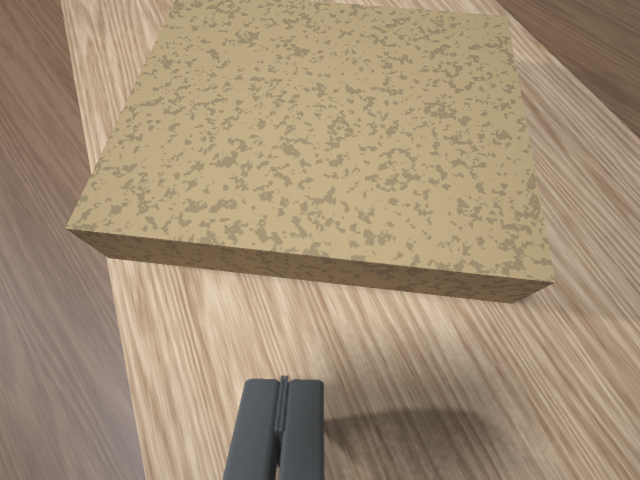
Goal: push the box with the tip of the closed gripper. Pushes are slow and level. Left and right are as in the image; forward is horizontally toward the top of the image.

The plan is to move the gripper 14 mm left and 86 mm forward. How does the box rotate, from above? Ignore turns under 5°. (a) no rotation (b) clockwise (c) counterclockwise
b

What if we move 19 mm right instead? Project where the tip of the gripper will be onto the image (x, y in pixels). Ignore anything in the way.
[345, 394]

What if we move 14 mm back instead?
[283, 444]

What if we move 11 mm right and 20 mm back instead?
[320, 469]
